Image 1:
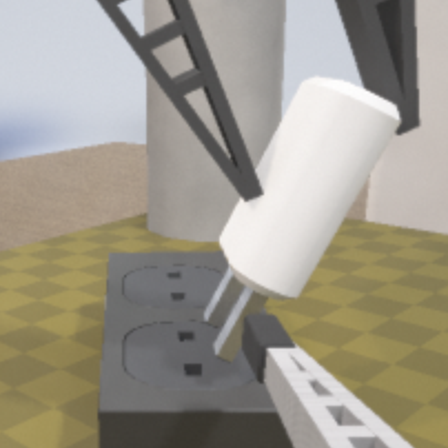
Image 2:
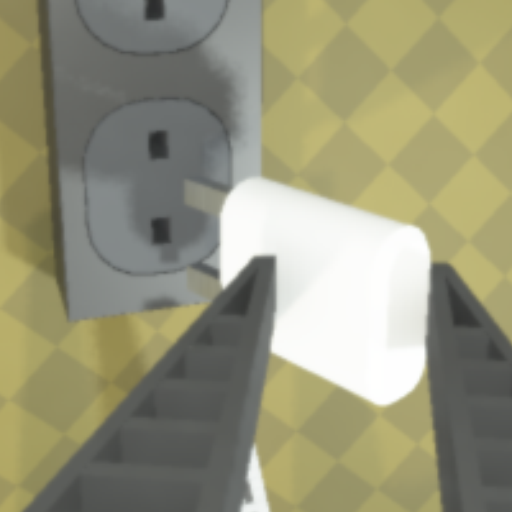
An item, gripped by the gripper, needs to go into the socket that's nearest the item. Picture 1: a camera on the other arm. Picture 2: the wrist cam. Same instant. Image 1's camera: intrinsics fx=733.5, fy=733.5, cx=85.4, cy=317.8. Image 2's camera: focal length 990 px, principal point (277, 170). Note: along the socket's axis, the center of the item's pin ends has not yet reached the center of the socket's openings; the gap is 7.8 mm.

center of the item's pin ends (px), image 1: (215, 338)
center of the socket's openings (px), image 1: (190, 351)
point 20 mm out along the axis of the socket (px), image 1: (191, 281)
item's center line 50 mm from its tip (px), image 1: (317, 155)
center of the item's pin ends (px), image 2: (190, 232)
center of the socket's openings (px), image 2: (159, 188)
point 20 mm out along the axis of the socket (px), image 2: (178, 217)
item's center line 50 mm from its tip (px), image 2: (347, 296)
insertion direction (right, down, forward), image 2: [-0.32, -0.30, 0.90]
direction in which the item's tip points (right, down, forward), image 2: [-0.70, -0.22, 0.68]
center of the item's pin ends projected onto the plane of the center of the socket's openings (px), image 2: (183, 221)
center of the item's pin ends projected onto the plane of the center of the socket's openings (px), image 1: (214, 366)

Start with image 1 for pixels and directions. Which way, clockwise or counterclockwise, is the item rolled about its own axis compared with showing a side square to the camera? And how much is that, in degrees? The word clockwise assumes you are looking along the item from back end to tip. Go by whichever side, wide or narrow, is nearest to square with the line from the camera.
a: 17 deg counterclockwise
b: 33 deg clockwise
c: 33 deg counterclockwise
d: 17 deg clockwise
a

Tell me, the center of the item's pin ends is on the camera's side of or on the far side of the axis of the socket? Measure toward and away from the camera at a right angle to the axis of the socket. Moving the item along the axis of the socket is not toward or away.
camera's side

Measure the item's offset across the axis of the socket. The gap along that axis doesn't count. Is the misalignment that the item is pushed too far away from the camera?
No

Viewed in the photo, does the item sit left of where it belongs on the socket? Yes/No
No

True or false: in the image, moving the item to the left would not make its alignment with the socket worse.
True

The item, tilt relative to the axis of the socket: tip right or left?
left

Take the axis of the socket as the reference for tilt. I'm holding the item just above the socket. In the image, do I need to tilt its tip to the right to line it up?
Yes

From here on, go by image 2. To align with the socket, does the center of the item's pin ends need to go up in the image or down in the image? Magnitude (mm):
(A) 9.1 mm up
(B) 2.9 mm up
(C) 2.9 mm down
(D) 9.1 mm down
A
